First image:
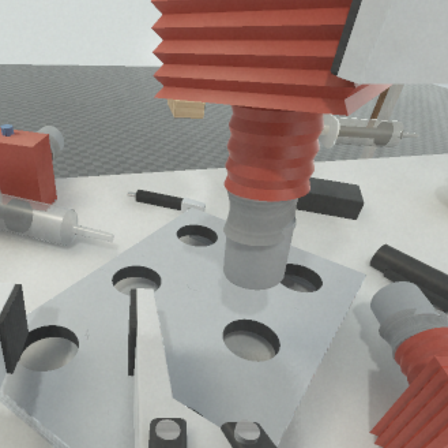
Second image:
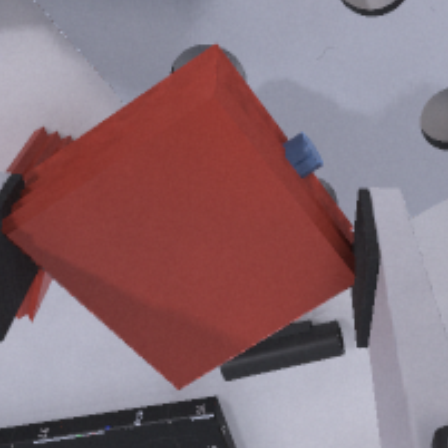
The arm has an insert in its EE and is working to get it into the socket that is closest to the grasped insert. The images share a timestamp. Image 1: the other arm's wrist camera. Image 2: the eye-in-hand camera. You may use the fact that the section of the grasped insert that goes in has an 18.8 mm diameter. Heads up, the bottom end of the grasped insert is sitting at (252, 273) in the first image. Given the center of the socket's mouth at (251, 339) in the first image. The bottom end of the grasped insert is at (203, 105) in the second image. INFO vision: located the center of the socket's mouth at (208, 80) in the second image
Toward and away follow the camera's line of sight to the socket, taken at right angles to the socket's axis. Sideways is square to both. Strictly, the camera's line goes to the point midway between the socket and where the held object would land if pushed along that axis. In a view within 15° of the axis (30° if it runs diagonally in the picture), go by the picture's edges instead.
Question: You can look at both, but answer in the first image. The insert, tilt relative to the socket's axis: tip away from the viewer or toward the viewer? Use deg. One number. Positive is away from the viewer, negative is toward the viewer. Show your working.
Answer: If it were straight, the insert would be seen about 56° from end-on
It's seen about 58° from end-on
Its rear end leans 58 - 56 = 2° away from the viewer, so its tip points toward the viewer
=> -2

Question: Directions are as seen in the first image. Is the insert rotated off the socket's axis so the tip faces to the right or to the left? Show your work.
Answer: Tip at (252, 273)
50 mm back along its center line: (280, 92)
If it were straight, that would be at (303, 95)
The difference has a component of 24.2 px to the left
At about 4.45 px/mm, that's 24.2 / 4.45 = 5.4 mm
Its rear end leans asin(5.4 / 50) = 6° that way, so its tip points to the right
=> right
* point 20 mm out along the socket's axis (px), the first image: (264, 298)
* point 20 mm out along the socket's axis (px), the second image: (200, 110)
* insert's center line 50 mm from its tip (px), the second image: (198, 202)
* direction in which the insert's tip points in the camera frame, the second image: [-0.16, -0.50, 0.85]
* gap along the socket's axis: 29.8 mm
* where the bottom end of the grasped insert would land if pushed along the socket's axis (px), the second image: (215, 61)
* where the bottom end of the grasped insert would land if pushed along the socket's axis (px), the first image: (234, 338)
